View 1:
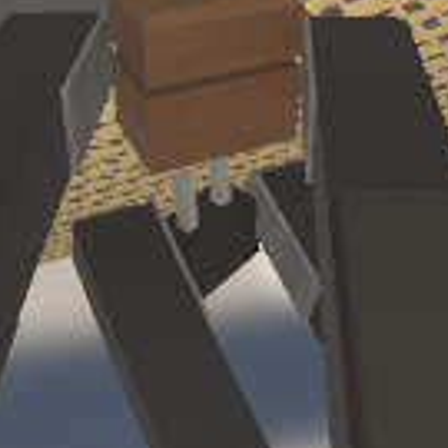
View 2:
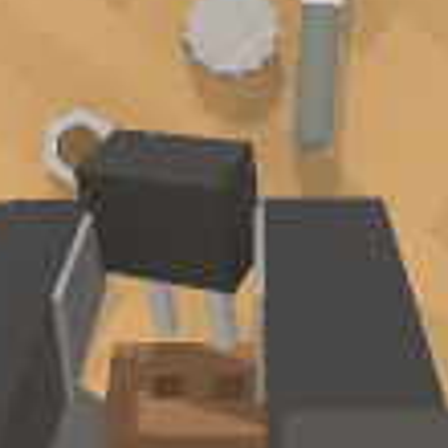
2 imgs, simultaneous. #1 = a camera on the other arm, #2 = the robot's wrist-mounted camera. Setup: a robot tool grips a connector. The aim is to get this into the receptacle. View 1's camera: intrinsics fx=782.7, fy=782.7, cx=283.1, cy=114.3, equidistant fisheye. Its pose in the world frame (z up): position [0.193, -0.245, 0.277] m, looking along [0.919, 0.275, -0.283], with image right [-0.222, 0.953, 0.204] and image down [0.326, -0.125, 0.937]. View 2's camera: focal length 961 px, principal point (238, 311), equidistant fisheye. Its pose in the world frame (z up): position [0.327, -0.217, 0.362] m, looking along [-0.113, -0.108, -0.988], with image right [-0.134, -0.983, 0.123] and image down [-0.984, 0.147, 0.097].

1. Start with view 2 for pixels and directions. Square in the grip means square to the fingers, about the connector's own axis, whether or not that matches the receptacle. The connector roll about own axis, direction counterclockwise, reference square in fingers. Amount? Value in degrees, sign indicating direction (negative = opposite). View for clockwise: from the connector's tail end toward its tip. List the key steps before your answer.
Across its tip, its midline runs from (158, 329) to (235, 344)
Square in the fingers, that would run from (154, 339) to (239, 333)
So it's rolled about 22° clockwise
=> -22
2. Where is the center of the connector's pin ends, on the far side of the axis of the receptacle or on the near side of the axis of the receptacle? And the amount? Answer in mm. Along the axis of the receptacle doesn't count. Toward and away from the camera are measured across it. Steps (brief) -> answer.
View 2: tip at (196, 336), receptacle at (198, 384)
View 1: tip at (200, 162), receptacle at (205, 132)
Let g be the gap along the axis, d the offset away from view 2's camera, and s the offset to the right in view 2
s ≈ 0.2 mm
In view 2 it looks 5.8 mm out along the axis: 0.64 g + 0.77 d = 5.8
In view 1 it looks 4.7 mm out along the axis: 0.84 g - 0.52 d + 0.17 s = 4.7
Solving: g = 6.7 mm, d = 1.9 mm
=> Far side, 1.9 mm
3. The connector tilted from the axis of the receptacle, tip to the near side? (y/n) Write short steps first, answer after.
If it were straight, the connector would be seen about 43° from end-on
It's seen about 49° from end-on
Its tail end leans 49 - 43 = 6° to the far side, so its tip points to the near side
=> Yes
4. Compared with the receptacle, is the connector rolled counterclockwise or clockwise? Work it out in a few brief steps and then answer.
Across its tip, its midline runs from (158, 329) to (235, 344)
Matched to the receptacle, that would run from (154, 339) to (239, 333)
So it's rolled about 22° clockwise
=> Clockwise
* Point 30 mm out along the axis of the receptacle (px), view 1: (207, 276)
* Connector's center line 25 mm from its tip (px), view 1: (209, 263)
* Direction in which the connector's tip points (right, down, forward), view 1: [0.01, -0.78, -0.63]
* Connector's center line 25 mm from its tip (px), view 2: (163, 161)
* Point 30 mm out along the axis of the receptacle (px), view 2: (185, 198)
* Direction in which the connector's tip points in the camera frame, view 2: [0.12, 0.76, 0.64]
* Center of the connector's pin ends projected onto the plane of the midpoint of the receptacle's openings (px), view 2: (199, 372)
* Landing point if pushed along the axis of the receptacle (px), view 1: (199, 125)
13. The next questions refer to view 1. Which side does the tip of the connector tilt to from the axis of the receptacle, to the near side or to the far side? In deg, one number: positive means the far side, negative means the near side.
-7
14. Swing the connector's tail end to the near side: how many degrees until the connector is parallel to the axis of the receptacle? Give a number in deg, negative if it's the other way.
7
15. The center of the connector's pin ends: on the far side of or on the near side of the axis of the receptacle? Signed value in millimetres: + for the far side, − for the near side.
1.8
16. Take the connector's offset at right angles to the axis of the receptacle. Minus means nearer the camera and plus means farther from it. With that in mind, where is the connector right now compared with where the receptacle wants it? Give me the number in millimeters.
+1.8 mm
